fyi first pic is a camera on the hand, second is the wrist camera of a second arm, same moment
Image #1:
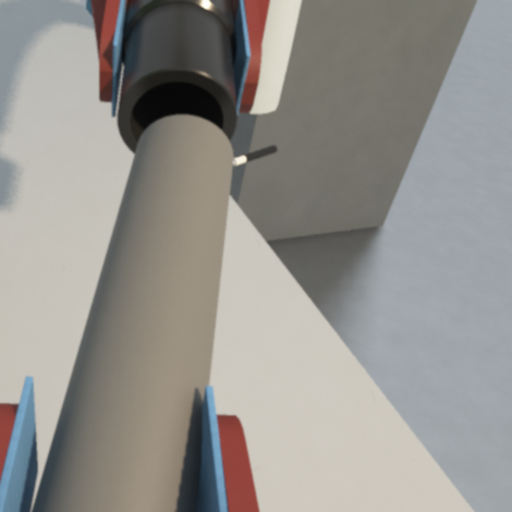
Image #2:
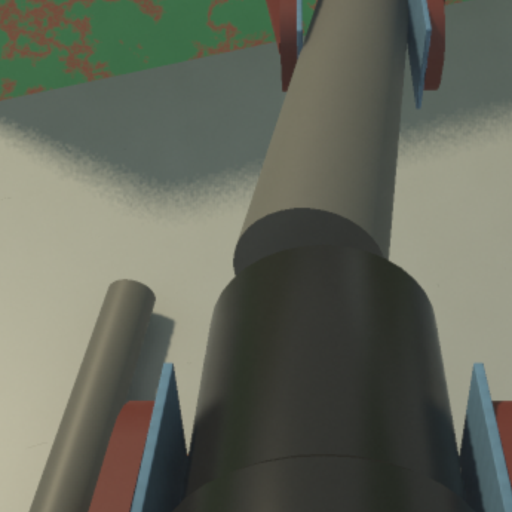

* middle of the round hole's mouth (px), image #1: (176, 123)
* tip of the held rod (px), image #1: (184, 157)
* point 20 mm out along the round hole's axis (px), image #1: (175, 177)
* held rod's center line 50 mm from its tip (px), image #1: (150, 333)
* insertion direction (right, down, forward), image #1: [0.06, -0.76, 0.64]
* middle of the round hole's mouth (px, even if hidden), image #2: (323, 333)
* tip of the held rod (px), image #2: (309, 271)
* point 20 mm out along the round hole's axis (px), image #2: (323, 242)
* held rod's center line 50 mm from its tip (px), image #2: (343, 106)
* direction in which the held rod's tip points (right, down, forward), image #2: [-0.12, 0.61, -0.79]
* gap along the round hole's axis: 12.8 mm
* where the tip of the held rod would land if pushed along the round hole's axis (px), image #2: (308, 332)
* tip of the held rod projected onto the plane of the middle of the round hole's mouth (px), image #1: (184, 123)

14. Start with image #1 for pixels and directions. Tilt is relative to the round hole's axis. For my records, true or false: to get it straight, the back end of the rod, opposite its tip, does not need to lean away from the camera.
False

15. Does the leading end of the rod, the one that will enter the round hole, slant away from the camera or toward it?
away
